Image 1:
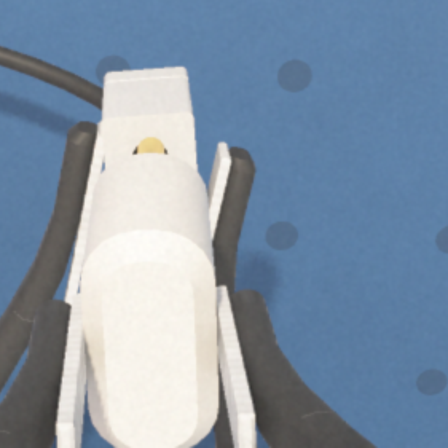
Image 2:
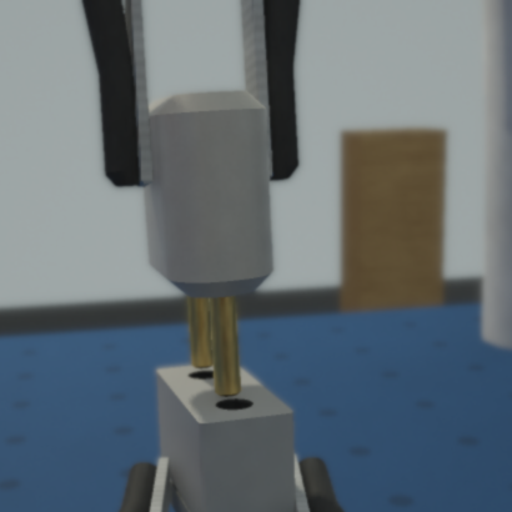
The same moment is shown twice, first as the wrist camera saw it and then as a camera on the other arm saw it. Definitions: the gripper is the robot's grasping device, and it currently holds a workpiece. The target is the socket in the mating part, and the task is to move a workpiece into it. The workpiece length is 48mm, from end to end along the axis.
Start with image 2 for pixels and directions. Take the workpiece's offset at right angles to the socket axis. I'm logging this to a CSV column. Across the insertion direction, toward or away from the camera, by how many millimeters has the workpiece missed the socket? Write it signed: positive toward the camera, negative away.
-2.1
